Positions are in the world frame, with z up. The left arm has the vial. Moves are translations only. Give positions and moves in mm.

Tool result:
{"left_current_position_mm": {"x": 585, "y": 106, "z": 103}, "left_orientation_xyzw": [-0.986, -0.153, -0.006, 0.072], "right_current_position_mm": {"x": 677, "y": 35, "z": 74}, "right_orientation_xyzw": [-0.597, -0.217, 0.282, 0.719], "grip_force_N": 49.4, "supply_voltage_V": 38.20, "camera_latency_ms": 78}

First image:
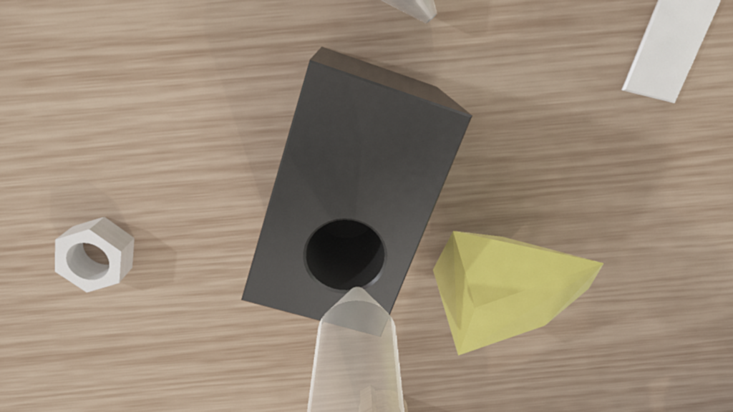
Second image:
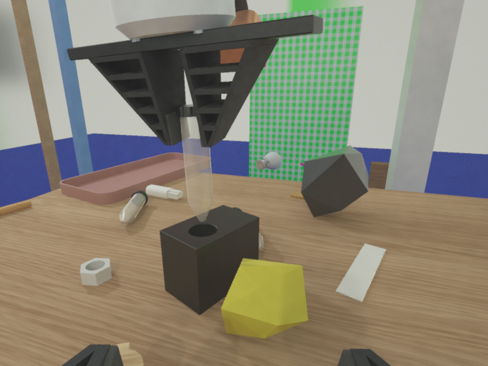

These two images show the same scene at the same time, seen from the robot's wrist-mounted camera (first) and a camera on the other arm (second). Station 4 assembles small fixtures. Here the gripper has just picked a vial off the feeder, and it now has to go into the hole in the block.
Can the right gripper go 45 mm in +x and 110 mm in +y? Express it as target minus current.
{"x": 45, "y": 110, "z": 0}
